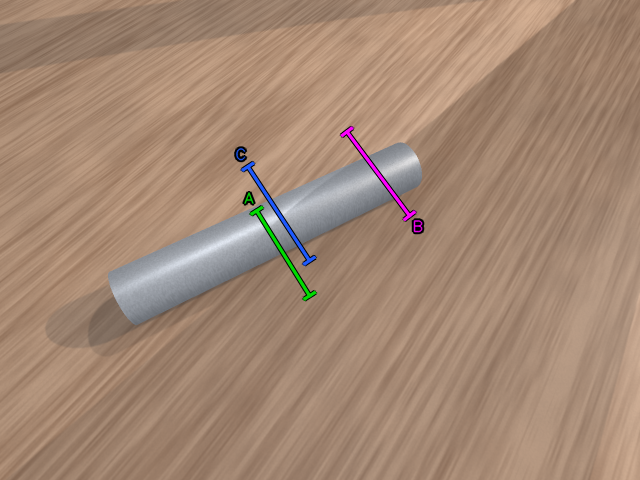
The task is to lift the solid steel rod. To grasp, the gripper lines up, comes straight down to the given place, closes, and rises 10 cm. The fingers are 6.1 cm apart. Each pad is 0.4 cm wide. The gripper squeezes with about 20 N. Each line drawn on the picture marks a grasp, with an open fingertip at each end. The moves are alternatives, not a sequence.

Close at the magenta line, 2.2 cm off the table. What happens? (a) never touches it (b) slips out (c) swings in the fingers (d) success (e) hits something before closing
b

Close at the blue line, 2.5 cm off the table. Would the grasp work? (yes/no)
no
